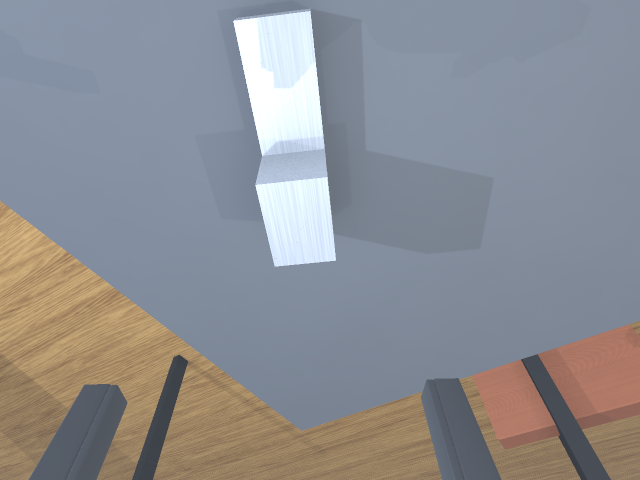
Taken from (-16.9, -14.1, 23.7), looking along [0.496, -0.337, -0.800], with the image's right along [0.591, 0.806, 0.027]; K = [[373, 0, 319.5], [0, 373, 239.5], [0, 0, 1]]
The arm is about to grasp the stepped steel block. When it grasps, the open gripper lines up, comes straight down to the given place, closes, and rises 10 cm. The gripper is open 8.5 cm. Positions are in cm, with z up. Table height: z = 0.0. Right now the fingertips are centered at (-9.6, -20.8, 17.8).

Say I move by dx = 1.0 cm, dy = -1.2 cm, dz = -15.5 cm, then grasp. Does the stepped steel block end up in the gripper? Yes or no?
Yes

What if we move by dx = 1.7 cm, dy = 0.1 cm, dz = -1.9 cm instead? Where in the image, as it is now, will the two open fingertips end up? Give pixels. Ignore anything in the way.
(189, 363) and (434, 359)
